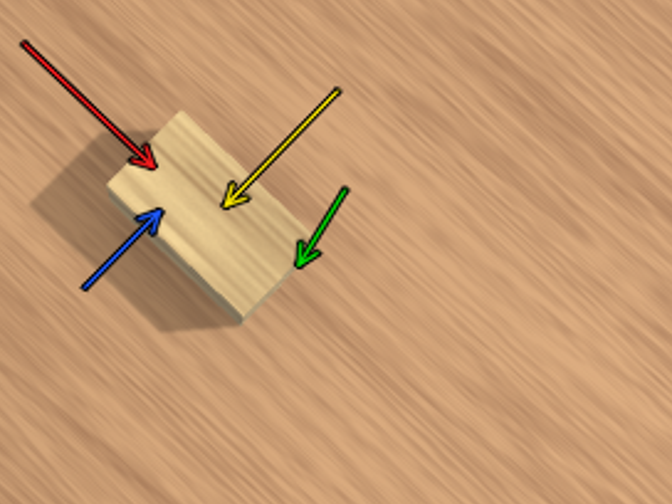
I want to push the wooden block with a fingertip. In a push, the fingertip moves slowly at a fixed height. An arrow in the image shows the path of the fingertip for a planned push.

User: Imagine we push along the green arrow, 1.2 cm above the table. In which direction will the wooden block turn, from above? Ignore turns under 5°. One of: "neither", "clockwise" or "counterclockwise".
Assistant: clockwise
